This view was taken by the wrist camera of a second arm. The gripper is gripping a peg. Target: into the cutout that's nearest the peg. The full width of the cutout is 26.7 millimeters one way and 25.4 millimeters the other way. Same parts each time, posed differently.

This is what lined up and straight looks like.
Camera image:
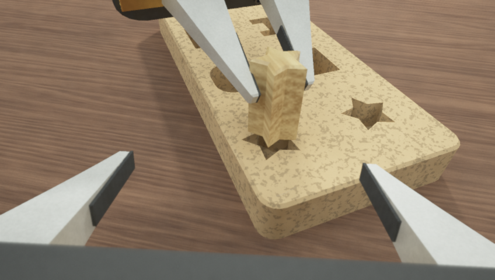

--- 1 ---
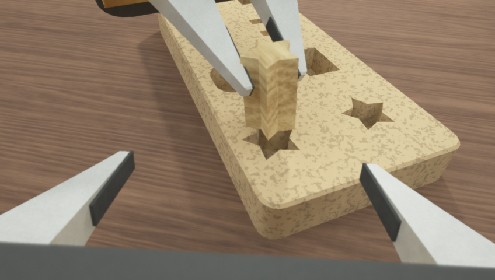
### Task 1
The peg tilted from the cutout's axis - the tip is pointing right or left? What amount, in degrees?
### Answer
Right, 4°
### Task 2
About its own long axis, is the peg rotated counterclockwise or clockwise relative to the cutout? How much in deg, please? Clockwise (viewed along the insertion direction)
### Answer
Counterclockwise, 4°
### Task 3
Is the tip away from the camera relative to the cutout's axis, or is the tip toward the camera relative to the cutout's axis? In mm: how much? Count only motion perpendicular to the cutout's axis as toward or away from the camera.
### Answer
Away, 1.7 mm
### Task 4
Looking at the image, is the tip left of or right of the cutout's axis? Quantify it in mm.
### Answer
Left, 1.1 mm
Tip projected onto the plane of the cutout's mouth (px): (270, 135)
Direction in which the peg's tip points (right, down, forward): [0.06, 0.71, 0.70]

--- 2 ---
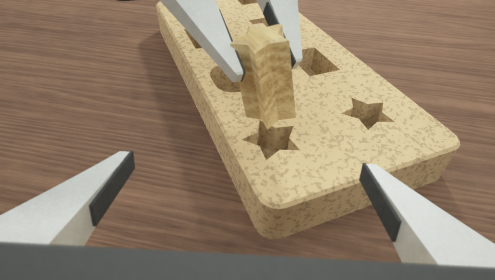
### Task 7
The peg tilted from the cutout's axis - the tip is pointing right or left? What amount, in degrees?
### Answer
Right, 11°
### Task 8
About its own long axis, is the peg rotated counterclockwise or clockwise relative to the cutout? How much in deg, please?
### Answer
Counterclockwise, 1°
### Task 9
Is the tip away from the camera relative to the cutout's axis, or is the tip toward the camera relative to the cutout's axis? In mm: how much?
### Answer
Away, 1.9 mm
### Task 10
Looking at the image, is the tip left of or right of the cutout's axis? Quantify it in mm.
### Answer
Left, 1.0 mm
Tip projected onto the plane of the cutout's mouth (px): (270, 135)
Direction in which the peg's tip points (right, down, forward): [0.17, 0.71, 0.68]

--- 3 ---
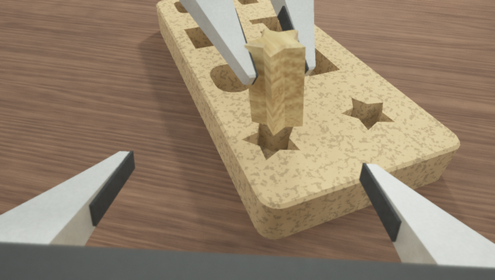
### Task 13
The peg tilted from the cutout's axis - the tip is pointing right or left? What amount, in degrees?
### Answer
Right, 6°
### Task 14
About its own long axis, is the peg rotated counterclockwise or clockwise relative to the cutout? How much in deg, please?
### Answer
0°
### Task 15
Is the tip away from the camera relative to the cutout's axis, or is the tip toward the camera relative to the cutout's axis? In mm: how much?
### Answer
Toward, 1.7 mm
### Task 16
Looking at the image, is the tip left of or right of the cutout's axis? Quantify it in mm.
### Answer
Right, 1.8 mm
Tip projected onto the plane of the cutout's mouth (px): (275, 141)
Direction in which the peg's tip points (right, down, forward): [0.08, 0.73, 0.67]

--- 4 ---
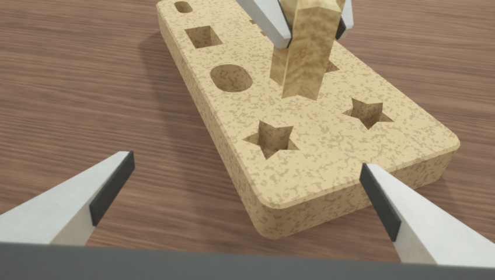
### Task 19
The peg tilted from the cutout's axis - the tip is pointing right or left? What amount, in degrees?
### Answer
Left, 3°
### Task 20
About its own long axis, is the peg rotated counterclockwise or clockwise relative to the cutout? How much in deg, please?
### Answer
Clockwise, 23°
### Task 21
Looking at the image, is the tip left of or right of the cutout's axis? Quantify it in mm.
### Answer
Right, 7.4 mm
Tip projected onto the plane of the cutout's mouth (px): (288, 139)
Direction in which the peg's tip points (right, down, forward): [-0.06, 0.67, 0.74]

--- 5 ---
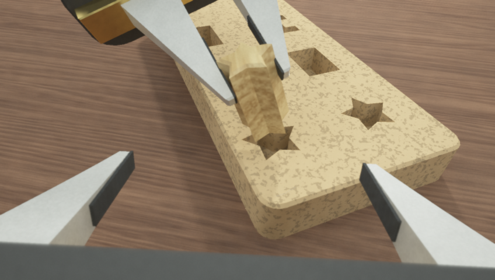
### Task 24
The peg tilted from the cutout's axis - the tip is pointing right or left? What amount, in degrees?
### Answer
Right, 16°
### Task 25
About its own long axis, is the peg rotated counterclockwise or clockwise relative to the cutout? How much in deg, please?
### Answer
Clockwise, 16°
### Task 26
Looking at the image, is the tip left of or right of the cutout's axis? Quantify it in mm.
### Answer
Left, 2.7 mm
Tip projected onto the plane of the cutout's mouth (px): (266, 138)
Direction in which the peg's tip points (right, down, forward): [0.27, 0.63, 0.72]

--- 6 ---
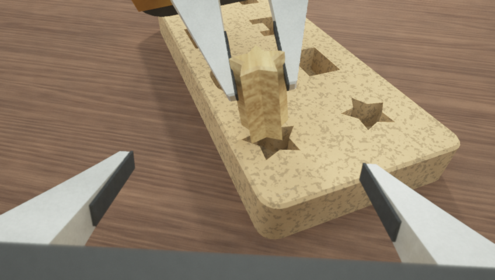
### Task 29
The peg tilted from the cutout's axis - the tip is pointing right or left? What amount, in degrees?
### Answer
Right, 8°
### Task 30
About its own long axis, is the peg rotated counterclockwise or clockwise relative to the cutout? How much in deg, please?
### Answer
Clockwise, 20°
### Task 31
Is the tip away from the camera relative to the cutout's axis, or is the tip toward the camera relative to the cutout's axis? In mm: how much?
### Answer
Away, 1.5 mm
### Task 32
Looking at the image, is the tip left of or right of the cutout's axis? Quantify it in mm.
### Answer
Left, 3.4 mm
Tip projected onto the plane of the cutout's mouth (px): (265, 135)
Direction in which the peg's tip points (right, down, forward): [0.13, 0.69, 0.71]

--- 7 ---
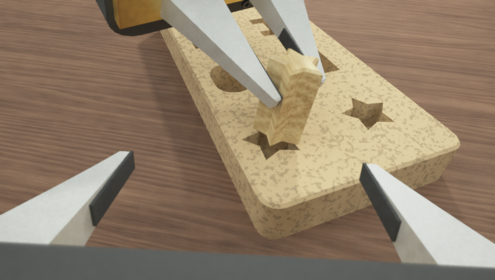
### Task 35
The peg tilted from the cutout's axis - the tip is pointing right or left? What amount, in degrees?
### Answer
Left, 8°
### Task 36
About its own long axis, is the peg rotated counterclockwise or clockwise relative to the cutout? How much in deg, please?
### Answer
Clockwise, 8°
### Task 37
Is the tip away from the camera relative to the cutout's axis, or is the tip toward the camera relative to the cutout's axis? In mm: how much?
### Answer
Away, 1.2 mm
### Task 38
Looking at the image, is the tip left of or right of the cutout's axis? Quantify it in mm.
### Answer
Right, 1.9 mm
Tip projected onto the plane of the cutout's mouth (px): (276, 137)
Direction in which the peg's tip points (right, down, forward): [-0.16, 0.74, 0.66]
